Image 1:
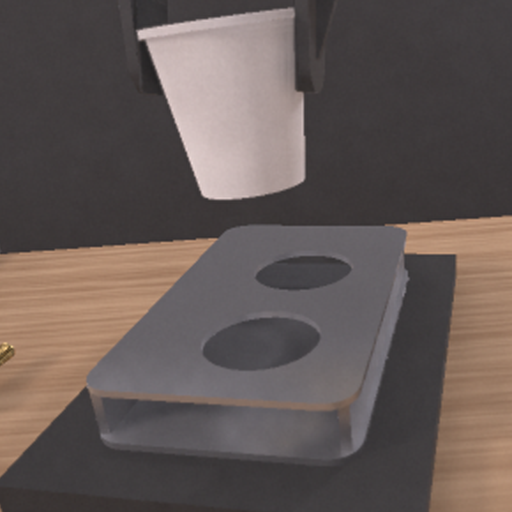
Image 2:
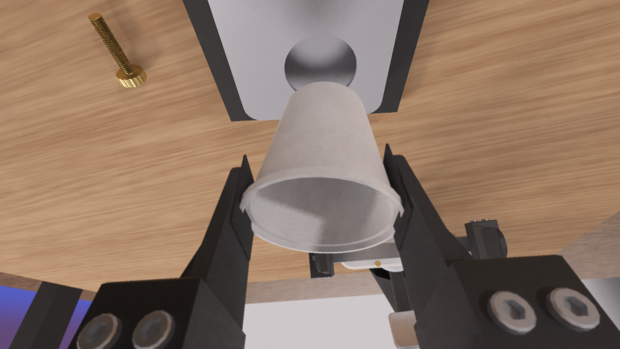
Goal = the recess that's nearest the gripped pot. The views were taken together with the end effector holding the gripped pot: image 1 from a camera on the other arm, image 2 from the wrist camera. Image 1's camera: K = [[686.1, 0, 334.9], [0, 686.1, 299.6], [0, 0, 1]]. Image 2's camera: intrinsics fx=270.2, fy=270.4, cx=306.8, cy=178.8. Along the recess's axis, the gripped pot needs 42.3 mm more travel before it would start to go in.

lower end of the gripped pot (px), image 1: [253, 185]
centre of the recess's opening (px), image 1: [261, 338]
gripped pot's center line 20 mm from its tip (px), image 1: [240, 110]
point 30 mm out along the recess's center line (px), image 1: [248, 241]
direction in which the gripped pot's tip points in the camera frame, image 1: [0.13, 0.92, 0.37]
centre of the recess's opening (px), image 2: [320, 70]
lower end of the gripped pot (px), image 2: [324, 116]
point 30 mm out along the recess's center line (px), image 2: [323, 114]
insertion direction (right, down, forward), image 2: [-0.02, -0.83, 0.55]
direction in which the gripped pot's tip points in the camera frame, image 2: [0.06, -0.81, 0.59]
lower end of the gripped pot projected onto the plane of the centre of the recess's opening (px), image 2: [319, 49]
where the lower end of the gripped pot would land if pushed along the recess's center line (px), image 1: [270, 321]
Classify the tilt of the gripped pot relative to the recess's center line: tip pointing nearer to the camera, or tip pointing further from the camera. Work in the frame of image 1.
nearer
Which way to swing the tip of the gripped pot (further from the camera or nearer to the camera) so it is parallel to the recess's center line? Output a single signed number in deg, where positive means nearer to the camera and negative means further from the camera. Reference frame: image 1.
-4
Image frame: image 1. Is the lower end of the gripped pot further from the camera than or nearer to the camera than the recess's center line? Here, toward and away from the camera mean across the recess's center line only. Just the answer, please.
further
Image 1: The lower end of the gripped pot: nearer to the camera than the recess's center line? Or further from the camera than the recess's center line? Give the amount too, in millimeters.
10.1 mm further
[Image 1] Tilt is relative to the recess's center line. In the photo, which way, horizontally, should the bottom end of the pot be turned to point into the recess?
Left
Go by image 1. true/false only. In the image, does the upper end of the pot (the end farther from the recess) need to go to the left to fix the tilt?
false
